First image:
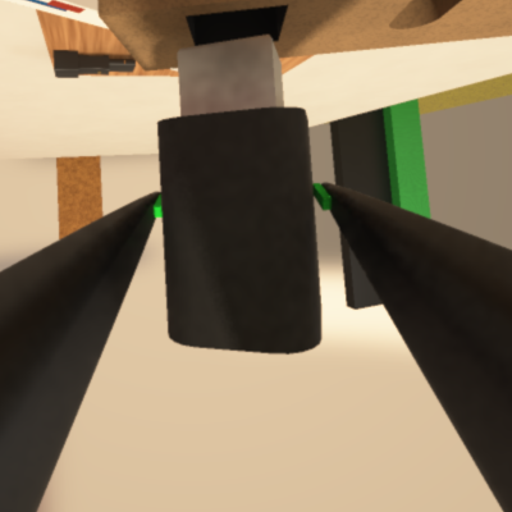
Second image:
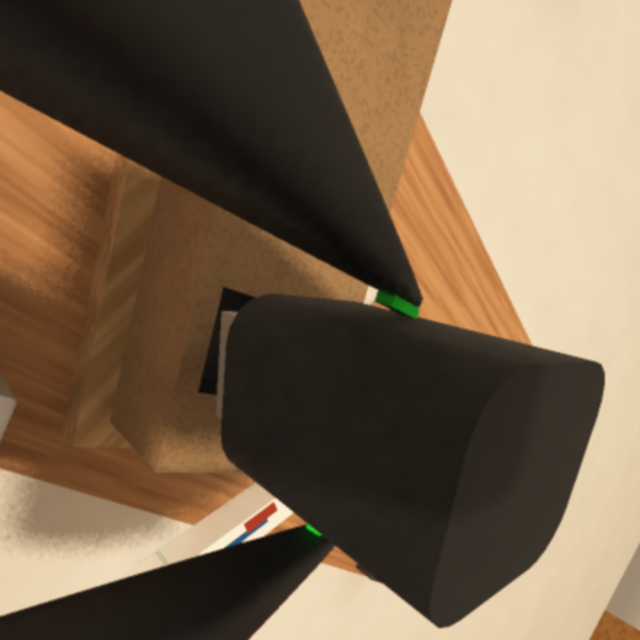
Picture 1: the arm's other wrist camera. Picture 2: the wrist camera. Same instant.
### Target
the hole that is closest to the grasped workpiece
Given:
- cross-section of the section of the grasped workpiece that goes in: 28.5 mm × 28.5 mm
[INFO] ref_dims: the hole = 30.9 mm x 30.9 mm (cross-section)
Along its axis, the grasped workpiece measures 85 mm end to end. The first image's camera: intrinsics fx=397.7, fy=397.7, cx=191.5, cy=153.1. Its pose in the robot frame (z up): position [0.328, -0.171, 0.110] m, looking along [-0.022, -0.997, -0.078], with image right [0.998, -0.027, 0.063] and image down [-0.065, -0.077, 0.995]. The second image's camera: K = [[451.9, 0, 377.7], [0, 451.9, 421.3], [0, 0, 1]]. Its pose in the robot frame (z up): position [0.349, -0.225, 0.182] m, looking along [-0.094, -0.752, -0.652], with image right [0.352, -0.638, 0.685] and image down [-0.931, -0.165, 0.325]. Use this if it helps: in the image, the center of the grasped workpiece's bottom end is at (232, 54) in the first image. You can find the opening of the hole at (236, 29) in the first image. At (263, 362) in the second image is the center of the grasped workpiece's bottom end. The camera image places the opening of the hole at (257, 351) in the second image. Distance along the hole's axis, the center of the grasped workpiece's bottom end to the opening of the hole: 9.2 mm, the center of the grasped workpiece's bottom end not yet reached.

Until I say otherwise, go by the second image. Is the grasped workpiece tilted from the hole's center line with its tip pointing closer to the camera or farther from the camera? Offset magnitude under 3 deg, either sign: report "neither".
neither

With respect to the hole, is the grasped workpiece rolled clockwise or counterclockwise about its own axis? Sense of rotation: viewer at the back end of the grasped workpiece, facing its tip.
counterclockwise

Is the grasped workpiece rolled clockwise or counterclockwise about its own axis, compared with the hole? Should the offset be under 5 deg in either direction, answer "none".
counterclockwise

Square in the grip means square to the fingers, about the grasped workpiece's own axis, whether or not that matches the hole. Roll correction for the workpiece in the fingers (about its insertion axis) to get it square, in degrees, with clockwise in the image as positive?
11.5°

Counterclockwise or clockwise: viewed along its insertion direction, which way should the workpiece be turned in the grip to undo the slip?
It should be turned clockwise in the grip.

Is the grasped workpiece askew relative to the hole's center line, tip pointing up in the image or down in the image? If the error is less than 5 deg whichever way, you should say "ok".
ok

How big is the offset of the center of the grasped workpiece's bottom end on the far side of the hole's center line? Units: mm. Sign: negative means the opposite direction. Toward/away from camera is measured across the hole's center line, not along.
-2.6

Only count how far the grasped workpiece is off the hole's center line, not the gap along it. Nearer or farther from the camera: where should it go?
farther
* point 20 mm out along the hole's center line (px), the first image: (240, 88)
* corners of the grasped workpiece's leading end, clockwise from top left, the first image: (179, 48), (268, 34), (278, 59), (204, 69)
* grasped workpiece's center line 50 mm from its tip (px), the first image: (242, 207)
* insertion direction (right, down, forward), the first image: [-0.06, -0.99, 0.08]
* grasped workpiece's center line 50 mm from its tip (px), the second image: (384, 420)
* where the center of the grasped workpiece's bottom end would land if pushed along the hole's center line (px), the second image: (247, 355)
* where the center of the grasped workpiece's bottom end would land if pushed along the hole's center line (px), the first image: (230, 27)
